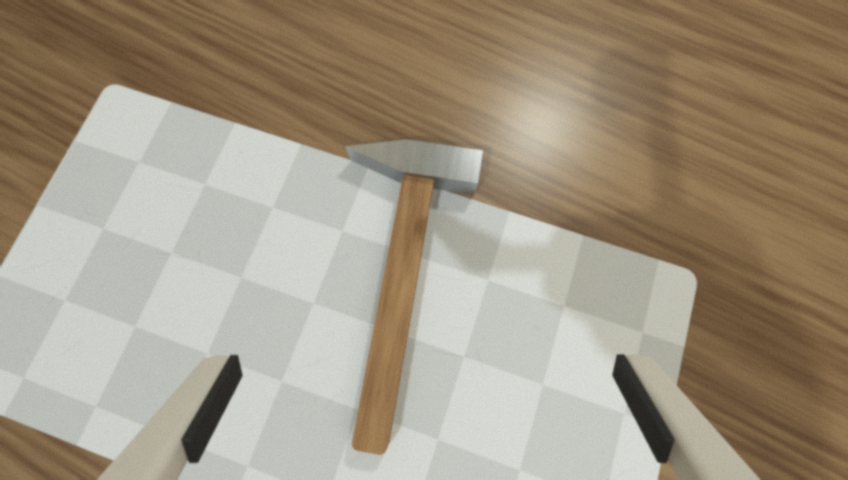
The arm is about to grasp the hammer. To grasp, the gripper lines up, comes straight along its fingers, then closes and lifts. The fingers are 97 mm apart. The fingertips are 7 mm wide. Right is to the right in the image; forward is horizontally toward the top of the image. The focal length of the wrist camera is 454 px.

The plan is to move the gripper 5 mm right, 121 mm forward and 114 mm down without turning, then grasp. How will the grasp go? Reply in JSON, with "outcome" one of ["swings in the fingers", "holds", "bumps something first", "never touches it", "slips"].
{"outcome": "never touches it"}

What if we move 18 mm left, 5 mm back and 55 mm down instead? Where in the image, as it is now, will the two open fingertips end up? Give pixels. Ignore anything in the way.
(252, 375) and (509, 375)
